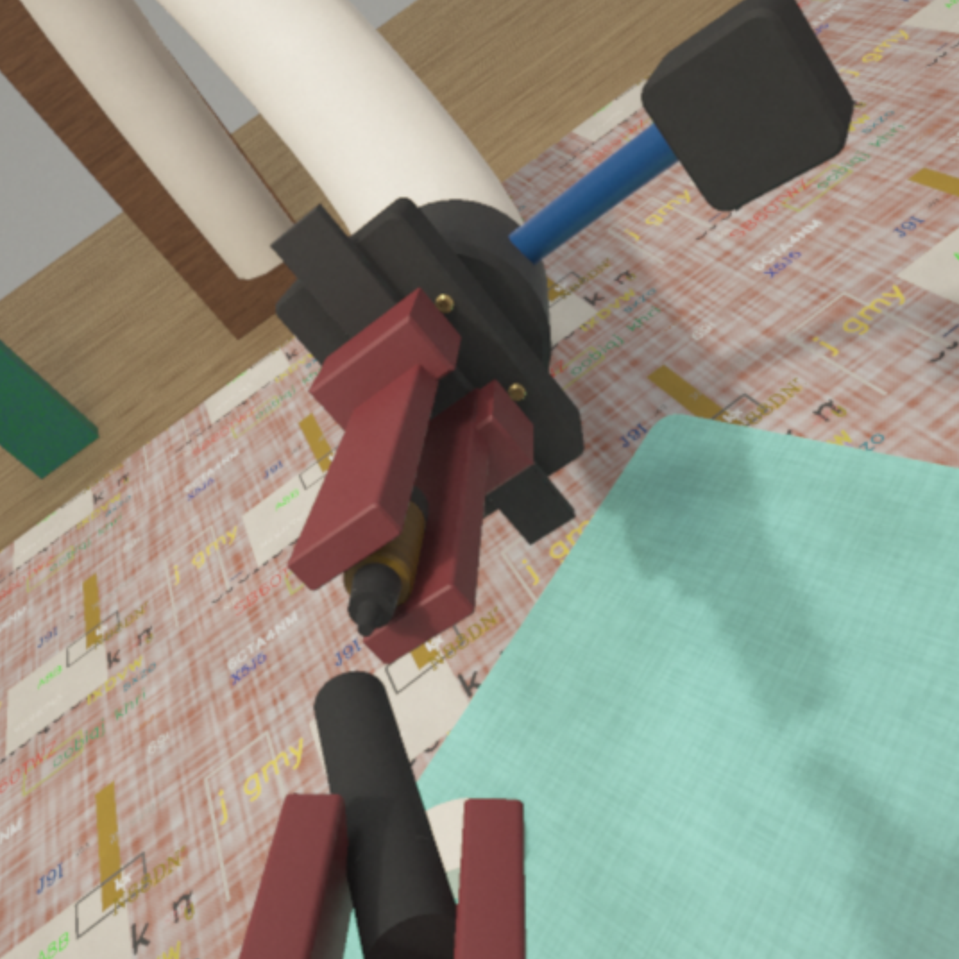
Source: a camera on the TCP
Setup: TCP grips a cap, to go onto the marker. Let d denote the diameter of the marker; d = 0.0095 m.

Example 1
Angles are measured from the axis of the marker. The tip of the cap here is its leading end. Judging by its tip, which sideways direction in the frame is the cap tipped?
Left
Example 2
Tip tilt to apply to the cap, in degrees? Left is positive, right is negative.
-18°
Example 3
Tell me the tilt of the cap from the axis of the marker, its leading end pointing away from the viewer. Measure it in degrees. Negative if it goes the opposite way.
+9
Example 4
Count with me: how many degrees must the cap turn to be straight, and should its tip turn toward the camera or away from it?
9 degrees, toward the camera.
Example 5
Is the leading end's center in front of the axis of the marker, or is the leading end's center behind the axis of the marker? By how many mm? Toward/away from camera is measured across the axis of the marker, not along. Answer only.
8.2 mm behind
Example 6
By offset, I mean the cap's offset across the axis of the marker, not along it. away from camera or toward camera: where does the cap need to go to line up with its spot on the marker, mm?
toward camera, 8.2 mm
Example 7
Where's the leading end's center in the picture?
(350, 701)
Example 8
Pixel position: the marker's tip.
(364, 630)
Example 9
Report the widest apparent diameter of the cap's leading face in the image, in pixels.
76
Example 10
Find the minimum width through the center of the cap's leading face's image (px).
60
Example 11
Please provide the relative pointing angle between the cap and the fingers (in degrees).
19
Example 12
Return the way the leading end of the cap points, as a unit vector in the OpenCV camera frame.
[-0.30, -0.33, 0.90]
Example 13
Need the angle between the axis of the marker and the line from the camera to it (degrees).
39
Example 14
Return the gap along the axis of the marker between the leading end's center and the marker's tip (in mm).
9.1
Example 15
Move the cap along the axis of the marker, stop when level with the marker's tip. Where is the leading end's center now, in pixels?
(359, 666)
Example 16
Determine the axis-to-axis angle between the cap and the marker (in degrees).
20
